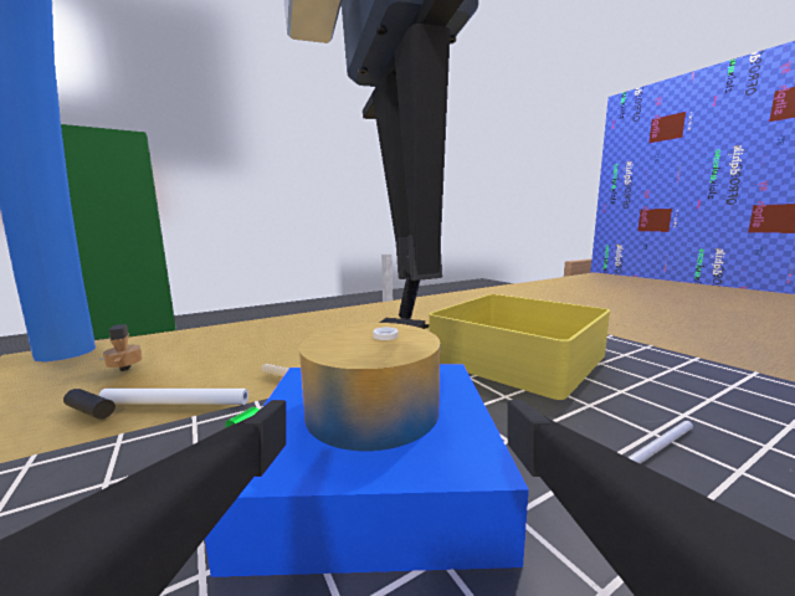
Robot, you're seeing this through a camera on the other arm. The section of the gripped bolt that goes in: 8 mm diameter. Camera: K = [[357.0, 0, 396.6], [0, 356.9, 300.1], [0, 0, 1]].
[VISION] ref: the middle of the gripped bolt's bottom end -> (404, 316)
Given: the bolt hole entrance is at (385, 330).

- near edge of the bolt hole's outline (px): (385, 332)
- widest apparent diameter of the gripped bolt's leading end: 13 px
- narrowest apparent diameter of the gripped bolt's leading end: 7 px
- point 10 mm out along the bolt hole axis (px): (385, 314)
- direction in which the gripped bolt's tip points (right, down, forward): [-0.18, 0.86, 0.48]
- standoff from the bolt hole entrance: 10 mm
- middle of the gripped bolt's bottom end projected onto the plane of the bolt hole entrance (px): (405, 333)
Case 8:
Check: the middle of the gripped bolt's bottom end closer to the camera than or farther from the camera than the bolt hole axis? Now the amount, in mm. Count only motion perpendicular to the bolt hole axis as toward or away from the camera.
Can't tell exactly from this view: probably between 10 mm closer and 1 mm farther. A closer look or another angle would help.
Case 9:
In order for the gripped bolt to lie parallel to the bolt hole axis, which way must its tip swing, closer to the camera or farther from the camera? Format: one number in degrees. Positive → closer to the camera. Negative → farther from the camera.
+17
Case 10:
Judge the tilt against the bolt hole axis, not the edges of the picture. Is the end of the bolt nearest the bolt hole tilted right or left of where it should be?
left
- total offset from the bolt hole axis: 13 mm
